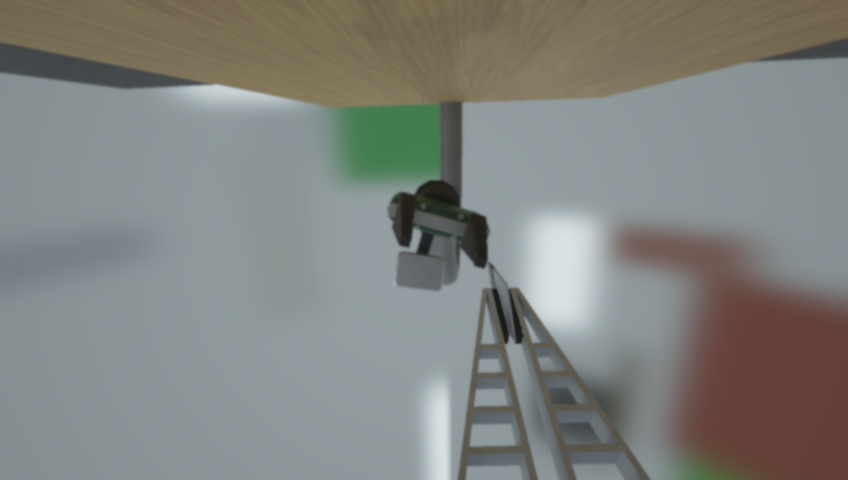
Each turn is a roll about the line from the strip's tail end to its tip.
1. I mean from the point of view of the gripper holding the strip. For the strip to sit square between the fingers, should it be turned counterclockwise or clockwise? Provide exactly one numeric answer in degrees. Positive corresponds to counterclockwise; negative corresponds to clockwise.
-9
